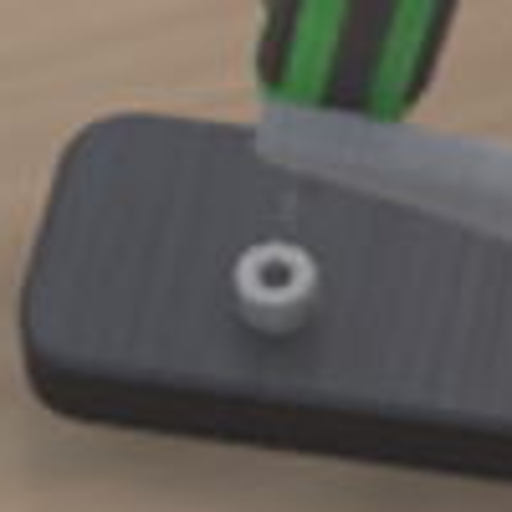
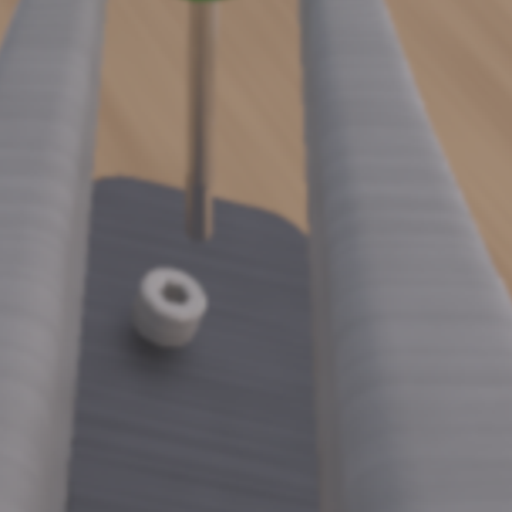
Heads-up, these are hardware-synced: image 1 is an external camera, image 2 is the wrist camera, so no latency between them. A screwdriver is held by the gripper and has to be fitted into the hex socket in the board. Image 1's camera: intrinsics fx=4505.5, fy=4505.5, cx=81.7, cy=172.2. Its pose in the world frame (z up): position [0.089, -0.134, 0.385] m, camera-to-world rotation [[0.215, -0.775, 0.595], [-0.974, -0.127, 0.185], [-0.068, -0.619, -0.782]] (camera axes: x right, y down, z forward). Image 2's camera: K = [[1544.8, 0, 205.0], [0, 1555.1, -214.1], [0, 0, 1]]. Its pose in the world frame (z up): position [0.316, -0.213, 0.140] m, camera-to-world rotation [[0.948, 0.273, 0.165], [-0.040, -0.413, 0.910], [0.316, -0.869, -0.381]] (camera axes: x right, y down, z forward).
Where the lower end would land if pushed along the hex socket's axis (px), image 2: (169, 306)
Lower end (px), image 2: (198, 234)
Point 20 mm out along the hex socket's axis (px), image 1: (268, 151)
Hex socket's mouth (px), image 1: (275, 273)
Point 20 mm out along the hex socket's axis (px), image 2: (228, 161)
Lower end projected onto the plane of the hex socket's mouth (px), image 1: (299, 282)
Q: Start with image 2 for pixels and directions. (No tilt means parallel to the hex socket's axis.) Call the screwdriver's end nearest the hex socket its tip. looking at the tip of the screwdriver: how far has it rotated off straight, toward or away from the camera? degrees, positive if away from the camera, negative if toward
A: +15.3°
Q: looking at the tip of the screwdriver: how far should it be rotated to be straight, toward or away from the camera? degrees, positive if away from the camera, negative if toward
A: -15.3°
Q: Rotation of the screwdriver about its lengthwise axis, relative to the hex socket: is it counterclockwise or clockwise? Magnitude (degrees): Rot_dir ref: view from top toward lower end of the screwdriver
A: Hard to tell from this view: somewhere between 12.0° clockwise and 30.0° counterclockwise. A closer look or another angle would help.
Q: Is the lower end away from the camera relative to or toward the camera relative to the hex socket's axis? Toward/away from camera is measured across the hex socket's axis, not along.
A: Toward
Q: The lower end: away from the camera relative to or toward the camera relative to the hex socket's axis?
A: Toward
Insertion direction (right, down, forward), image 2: [-0.32, 0.87, 0.38]
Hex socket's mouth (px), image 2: (174, 291)
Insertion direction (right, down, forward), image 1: [0.07, 0.62, 0.78]
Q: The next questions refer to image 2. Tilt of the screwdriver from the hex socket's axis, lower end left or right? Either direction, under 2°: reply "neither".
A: Right
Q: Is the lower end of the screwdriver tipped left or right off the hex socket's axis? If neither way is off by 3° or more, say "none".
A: Right
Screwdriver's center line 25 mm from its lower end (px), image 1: (319, 133)
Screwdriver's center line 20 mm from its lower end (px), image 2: (200, 112)
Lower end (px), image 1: (296, 215)
